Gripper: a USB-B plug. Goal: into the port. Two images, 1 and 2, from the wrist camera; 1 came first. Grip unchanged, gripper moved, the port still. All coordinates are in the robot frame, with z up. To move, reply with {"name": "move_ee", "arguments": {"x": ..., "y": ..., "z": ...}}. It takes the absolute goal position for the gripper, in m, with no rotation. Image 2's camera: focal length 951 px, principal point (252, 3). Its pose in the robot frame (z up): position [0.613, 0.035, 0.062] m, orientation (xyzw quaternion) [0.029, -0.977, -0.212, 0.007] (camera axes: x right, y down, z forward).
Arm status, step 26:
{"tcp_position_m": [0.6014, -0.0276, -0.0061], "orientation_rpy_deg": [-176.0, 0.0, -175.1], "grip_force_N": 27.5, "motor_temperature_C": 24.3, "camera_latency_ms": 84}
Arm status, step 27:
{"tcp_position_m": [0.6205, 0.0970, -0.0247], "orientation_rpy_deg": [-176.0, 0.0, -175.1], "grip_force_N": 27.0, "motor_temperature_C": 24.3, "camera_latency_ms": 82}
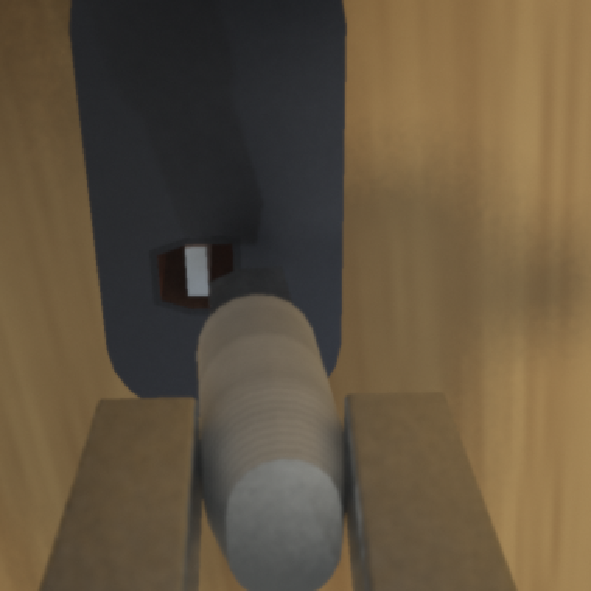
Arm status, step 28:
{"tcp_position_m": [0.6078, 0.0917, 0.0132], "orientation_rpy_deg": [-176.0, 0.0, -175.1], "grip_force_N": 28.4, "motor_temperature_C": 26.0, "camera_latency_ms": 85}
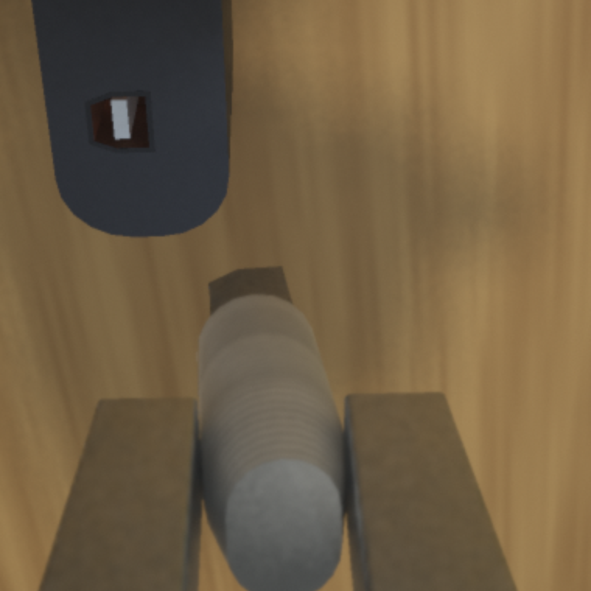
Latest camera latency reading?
85 ms
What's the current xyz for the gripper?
[0.6078, 0.0917, 0.0132]
